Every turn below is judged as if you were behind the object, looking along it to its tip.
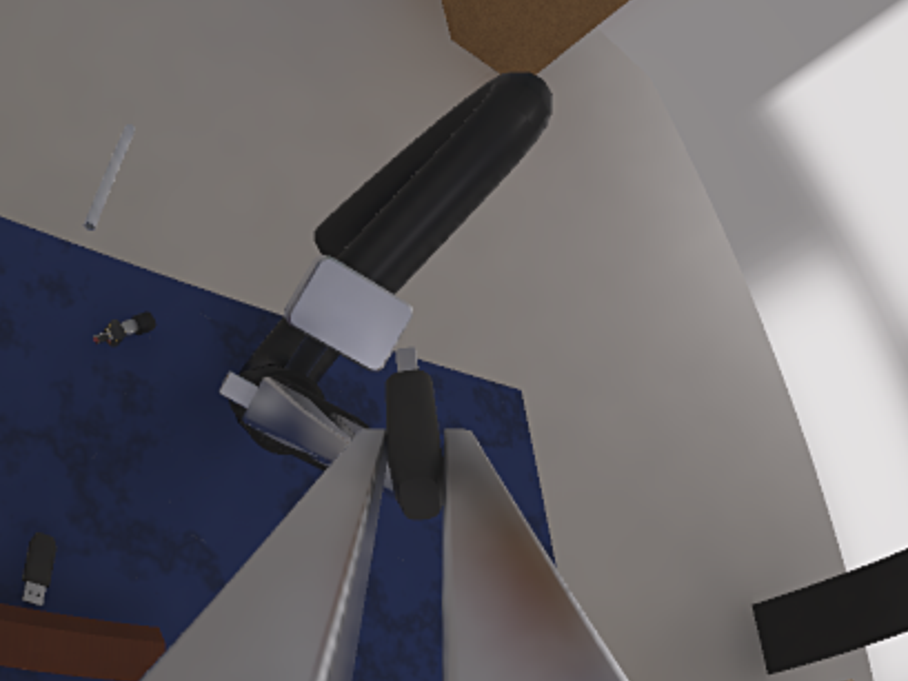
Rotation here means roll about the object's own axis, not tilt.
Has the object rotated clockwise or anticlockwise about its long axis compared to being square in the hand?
anticlockwise
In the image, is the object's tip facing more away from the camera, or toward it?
away
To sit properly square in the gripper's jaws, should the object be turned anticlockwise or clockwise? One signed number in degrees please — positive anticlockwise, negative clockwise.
-5
